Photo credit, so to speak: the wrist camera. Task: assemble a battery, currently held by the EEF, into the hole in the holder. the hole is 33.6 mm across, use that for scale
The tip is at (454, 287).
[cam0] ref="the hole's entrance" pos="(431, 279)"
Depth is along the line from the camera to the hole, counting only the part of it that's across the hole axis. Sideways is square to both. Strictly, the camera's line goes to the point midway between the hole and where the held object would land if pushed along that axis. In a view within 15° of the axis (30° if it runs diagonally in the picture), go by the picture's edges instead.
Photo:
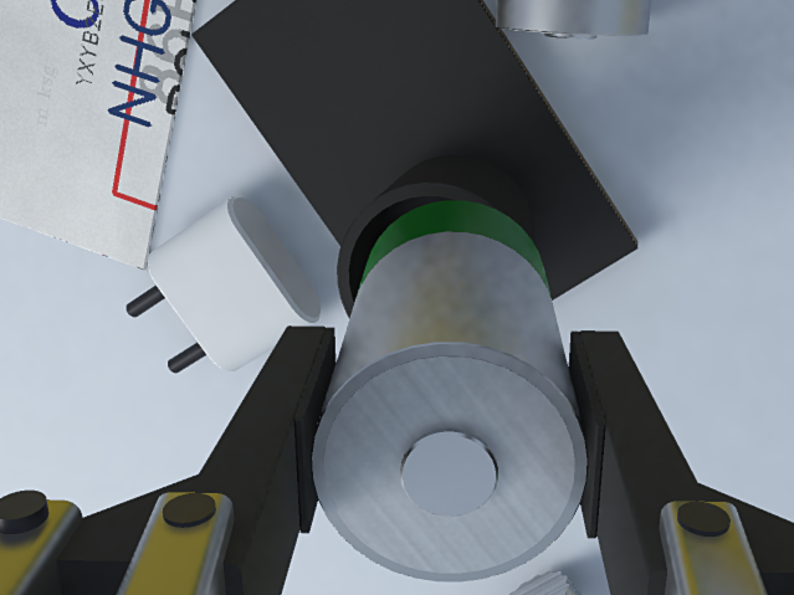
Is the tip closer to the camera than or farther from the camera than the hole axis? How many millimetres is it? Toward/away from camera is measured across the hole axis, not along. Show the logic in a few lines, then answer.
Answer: Tip at (454, 287), hole at (431, 279)
Gap along the axis ≈ 15.5 mm
Pushed straight in, it lands at (463, 266)
Its miss has a component of 25.5 px closer to the camera
Scale that way ≈ 4.83 px/mm
Offset = 25.5 / 4.83 = 5.3 mm
Answer: 5.3 mm closer

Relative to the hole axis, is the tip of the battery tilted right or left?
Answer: left

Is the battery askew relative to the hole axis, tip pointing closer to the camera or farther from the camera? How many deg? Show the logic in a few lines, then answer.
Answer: Tip at (454, 287)
50 mm back along its center line: (450, 424)
If it were straight, that would be at (410, 391)
The difference has a component of 13.9 px farther from the camera
At about 7.12 px/mm, that's 13.9 / 7.12 = 2.0 mm
Its tail end leans asin(2.0 / 50) = 2° that way, so its tip points closer to the camera
Answer: 2 degrees closer
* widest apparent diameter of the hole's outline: 168 px
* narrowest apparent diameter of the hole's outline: 159 px
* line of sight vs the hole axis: 17 degrees
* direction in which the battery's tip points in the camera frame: [0.01, -0.35, 0.94]
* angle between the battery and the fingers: 0 degrees
